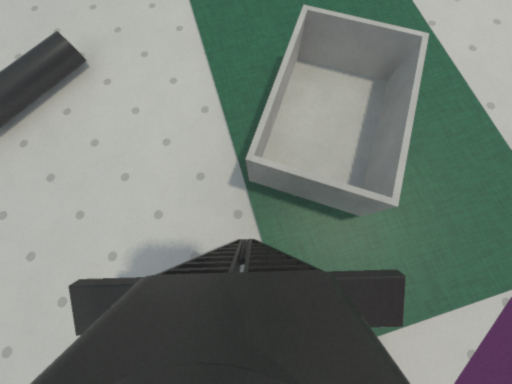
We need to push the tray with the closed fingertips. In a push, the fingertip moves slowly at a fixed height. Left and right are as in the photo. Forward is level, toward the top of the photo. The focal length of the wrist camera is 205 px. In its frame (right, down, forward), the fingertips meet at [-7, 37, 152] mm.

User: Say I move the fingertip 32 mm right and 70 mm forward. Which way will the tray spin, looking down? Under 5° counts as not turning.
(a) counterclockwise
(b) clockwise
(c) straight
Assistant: b
